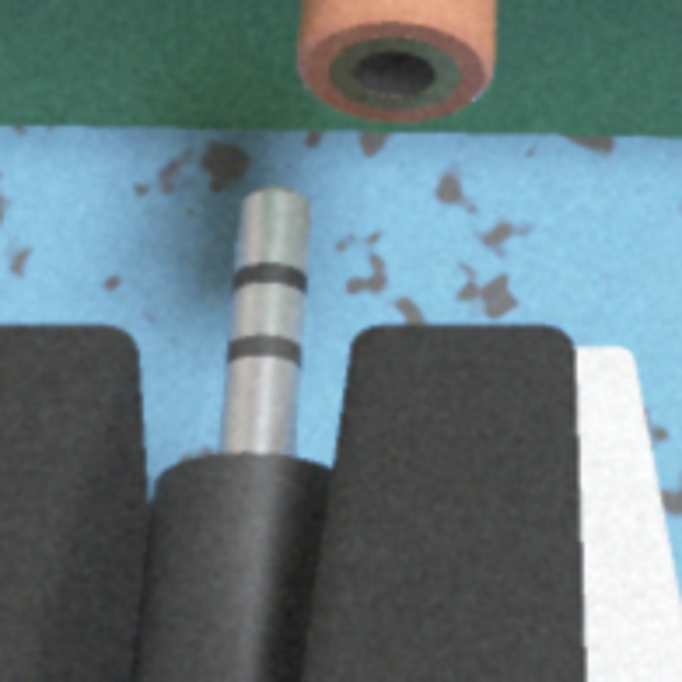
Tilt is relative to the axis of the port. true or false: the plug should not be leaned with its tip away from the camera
false
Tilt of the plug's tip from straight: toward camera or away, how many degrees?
Toward, 2°
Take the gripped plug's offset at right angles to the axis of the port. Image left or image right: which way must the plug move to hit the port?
Image right
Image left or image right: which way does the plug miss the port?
Image left
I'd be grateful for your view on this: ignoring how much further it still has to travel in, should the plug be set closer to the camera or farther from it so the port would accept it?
closer
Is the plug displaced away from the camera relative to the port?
Yes
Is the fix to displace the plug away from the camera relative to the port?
No
